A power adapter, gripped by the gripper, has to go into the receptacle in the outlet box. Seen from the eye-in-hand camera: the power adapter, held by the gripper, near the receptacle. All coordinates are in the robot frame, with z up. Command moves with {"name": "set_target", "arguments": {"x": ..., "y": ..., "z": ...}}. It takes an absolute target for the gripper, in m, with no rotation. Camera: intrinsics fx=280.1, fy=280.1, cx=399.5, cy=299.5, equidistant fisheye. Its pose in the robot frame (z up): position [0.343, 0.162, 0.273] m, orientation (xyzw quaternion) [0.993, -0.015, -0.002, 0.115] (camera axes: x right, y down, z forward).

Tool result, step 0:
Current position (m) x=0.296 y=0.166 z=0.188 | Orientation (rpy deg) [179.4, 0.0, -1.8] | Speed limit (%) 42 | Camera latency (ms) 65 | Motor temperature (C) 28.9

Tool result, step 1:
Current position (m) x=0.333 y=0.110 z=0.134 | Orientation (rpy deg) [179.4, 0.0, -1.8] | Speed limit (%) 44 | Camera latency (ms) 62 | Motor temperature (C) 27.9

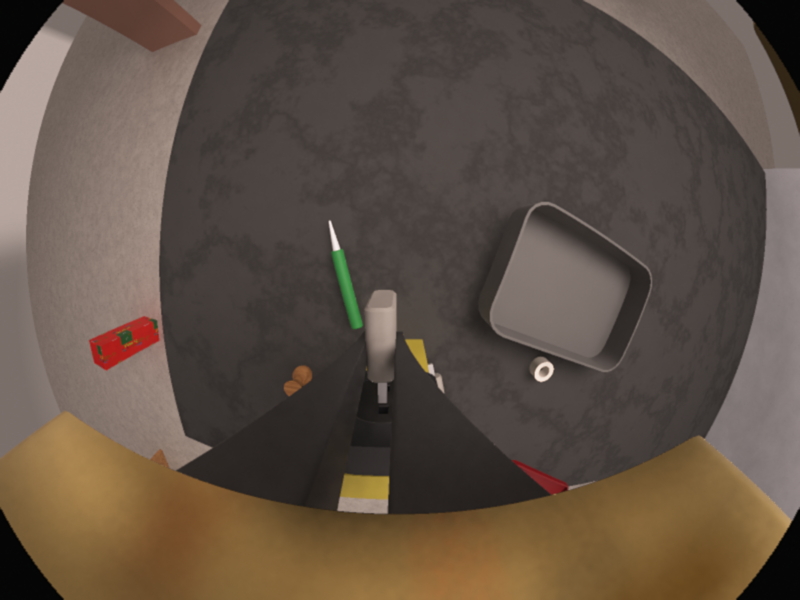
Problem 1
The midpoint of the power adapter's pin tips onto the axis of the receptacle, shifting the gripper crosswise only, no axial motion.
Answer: {"name": "set_target", "arguments": {"x": 0.333, "y": 0.110, "z": 0.134}}
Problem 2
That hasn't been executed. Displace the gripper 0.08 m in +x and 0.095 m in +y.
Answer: {"name": "set_target", "arguments": {"x": 0.413, "y": 0.205, "z": 0.134}}
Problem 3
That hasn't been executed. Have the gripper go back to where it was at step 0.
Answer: {"name": "set_target", "arguments": {"x": 0.296, "y": 0.166, "z": 0.188}}
